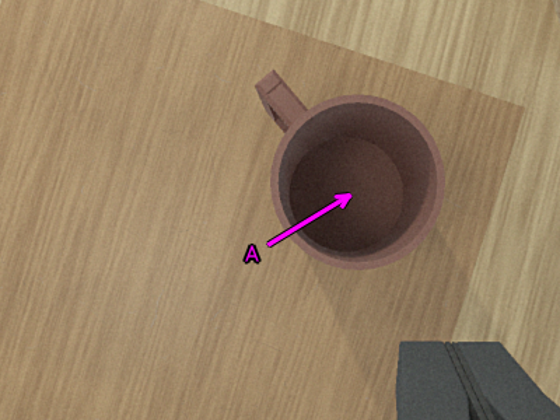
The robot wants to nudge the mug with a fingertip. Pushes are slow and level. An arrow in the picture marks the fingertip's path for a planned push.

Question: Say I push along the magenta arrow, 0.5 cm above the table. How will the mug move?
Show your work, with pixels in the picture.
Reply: The push goes from (269, 244) to (348, 195).
In the picture, it goes mostly right.
The center of mass is at (343, 182). Projected to the push's height, it's at (340, 186).
The push's line passes below the center of mass.
Pushing right, below the center of mass, turns it counterclockwise.
Answer: It slides, and turns counterclockwise by about 25° (seen from above).
